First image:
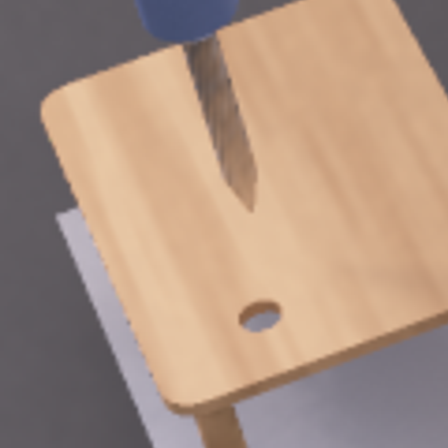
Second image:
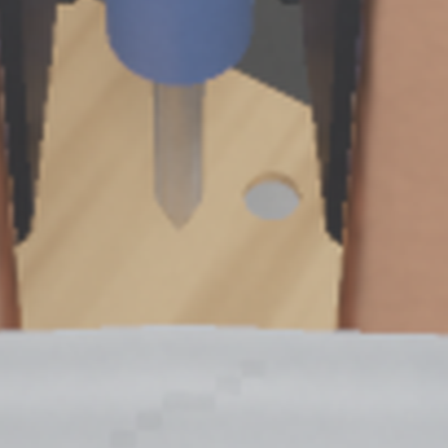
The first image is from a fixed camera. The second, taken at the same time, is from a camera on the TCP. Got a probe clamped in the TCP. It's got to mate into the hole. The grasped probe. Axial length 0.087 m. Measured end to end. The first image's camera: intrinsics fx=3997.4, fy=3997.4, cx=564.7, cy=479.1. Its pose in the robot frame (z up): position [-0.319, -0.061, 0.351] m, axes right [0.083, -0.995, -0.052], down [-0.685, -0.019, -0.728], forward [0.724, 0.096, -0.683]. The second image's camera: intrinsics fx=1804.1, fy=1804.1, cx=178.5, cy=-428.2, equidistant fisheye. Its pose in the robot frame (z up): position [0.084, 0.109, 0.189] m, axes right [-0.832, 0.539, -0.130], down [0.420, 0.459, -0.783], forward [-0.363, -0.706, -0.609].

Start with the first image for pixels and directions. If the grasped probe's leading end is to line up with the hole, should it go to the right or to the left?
left

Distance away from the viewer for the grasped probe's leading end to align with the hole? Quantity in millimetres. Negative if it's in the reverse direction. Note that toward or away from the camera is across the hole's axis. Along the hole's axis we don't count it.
-11

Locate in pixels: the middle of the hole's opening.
[260, 315]

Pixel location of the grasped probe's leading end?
[251, 211]

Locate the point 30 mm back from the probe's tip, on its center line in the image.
[195, 27]

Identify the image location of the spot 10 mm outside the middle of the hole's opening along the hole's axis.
[241, 255]

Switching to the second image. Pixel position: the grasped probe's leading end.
[178, 228]

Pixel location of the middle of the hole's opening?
[271, 195]

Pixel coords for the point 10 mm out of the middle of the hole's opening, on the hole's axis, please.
[273, 145]

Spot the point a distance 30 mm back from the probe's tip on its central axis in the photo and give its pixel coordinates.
[178, 46]

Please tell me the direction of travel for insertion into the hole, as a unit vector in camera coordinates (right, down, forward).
[0.03, 0.75, 0.66]

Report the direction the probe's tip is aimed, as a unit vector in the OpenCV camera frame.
[0.00, 0.77, 0.64]

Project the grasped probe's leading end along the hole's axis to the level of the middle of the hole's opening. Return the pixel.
[180, 261]

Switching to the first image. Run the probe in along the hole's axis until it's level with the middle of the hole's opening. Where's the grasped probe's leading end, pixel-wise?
[264, 252]
